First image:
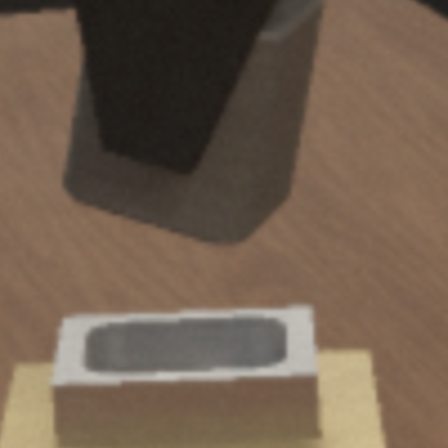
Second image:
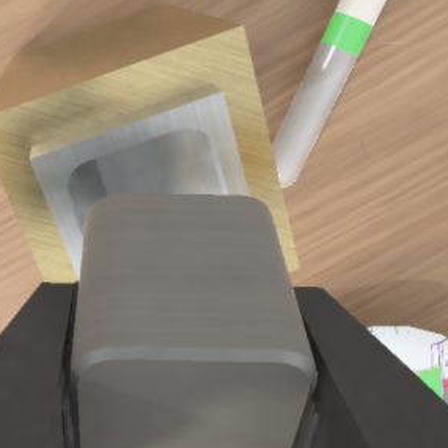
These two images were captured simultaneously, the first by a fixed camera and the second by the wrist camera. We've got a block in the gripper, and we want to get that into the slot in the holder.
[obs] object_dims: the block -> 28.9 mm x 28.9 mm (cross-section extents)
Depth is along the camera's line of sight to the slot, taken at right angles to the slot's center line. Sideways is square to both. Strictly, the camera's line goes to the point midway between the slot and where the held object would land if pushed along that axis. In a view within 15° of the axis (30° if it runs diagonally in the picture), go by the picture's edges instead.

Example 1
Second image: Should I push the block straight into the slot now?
No. Tilt the block's back end 11 degrees to the right and 13 degrees nearer to the camera, pivoting on its leading end. Turn it 18 degrees anticlockwise, as seen from its back end. Then guide it straight in.
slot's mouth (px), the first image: (185, 344)
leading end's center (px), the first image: (176, 194)
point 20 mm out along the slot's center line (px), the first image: (175, 210)
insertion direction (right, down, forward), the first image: [0.08, 1.00, 0.05]
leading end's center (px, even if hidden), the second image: (174, 263)
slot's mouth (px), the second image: (155, 215)
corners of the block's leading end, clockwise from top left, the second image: (91, 194), (269, 197), (245, 322), (94, 320)
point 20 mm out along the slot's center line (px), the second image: (170, 256)
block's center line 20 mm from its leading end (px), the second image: (181, 355)
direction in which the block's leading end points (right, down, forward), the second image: [0.02, -0.64, 0.77]
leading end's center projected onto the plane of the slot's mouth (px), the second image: (156, 216)
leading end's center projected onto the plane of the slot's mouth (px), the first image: (187, 344)
